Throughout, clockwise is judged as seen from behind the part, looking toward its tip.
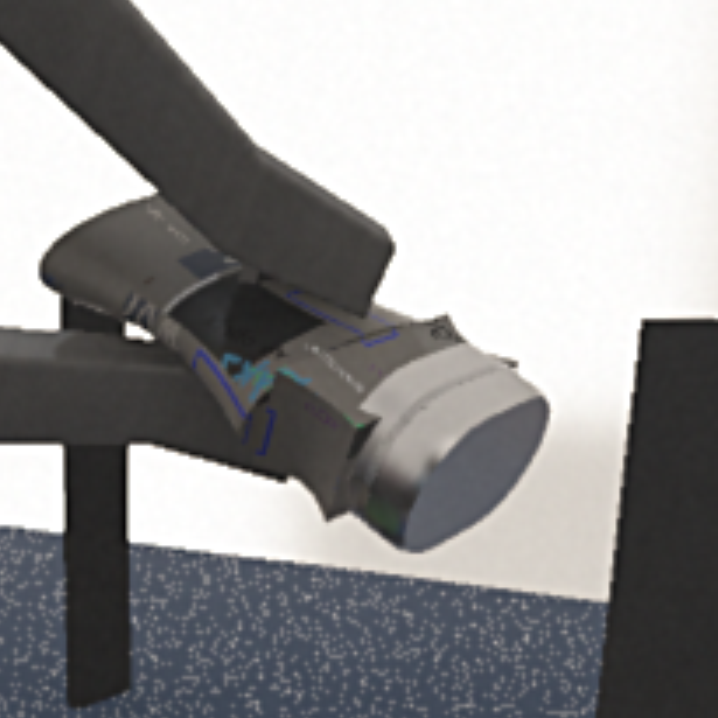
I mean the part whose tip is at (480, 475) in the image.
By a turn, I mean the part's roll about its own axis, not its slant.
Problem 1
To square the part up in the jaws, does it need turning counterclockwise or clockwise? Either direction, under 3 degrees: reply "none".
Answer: Counterclockwise
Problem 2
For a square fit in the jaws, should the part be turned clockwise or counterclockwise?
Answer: Counterclockwise
